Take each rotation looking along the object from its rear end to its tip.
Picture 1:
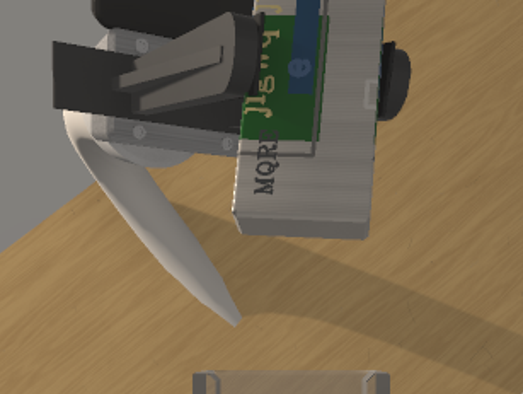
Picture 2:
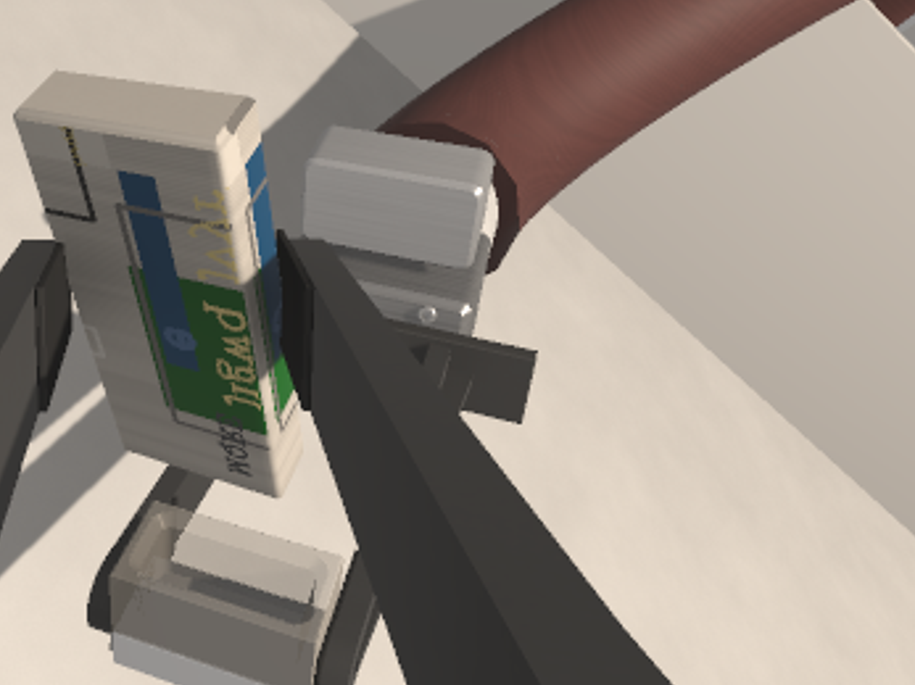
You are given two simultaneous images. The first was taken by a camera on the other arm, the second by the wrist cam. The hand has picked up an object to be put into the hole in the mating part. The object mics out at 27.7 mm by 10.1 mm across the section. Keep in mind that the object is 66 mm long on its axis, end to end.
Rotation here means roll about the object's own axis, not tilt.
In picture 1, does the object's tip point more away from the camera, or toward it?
toward
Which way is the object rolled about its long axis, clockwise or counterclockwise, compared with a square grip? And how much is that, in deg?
clockwise, 27°
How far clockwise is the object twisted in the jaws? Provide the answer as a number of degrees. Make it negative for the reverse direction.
27
